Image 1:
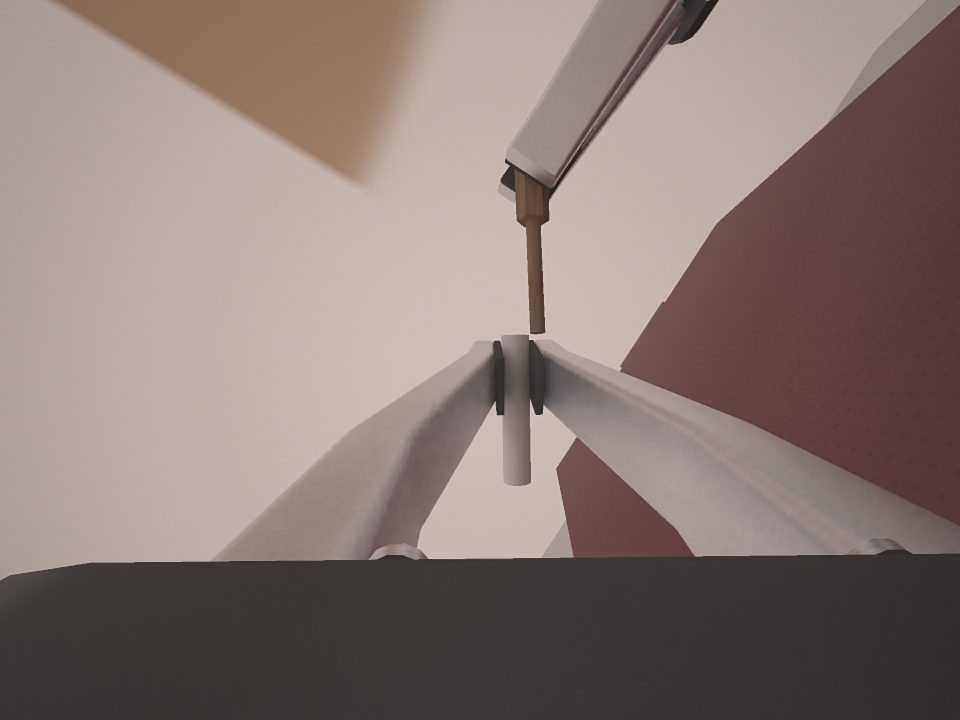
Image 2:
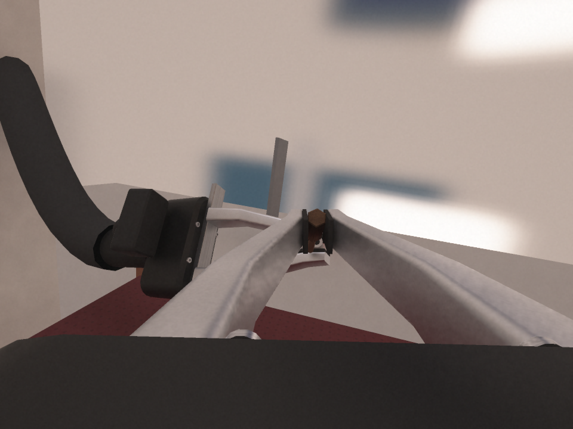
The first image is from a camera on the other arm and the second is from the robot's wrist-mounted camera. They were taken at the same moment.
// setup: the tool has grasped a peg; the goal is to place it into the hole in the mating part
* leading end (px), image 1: [537, 333]
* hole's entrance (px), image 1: [514, 335]
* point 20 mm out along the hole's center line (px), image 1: [514, 274]
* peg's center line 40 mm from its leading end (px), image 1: [532, 212]
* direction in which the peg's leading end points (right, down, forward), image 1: [0.03, 0.99, -0.11]
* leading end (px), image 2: [310, 249]
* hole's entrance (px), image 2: [316, 241]
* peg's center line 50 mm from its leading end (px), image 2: [314, 227]
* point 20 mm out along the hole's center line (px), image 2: [315, 233]
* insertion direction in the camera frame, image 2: [0.16, 0.38, 0.91]
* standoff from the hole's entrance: 0.04 cm
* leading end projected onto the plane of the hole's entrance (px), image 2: [310, 250]
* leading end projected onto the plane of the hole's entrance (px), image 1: [537, 334]
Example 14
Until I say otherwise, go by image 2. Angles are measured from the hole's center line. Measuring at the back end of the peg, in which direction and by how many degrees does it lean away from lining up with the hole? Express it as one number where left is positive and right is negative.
-6.8°
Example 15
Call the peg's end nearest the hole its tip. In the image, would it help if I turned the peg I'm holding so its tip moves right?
Yes
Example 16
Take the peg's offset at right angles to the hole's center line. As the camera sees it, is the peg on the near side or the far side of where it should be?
the near side
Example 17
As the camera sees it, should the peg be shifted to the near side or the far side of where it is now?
the far side
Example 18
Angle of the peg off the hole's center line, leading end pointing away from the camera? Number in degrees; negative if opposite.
+1.1
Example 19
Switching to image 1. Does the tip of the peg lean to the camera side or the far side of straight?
It leans to the camera side, by 6.7°.
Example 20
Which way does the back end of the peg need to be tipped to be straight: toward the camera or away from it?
The back end needs to be tipped toward the camera.
